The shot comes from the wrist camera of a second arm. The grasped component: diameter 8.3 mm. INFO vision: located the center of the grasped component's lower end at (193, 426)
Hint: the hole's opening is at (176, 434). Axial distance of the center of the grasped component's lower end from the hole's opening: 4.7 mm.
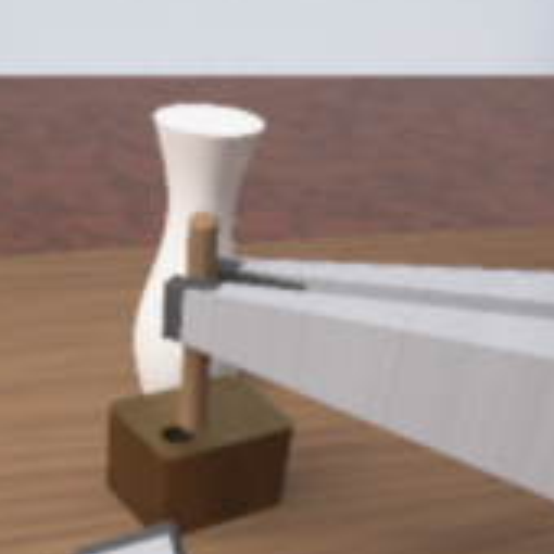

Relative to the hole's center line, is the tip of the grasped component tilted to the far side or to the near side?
far side
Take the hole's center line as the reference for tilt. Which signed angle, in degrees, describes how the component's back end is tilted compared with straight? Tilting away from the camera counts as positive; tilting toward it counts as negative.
-6°
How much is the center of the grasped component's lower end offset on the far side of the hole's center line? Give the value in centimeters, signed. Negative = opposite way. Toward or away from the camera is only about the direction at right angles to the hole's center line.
-0.2
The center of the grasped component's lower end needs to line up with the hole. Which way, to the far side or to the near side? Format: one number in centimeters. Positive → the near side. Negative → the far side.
-0.2
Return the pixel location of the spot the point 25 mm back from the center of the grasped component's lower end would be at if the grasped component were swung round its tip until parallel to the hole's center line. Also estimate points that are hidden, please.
(200, 350)
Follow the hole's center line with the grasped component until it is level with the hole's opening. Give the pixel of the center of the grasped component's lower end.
(191, 439)
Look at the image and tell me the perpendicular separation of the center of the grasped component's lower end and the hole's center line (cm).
0.5
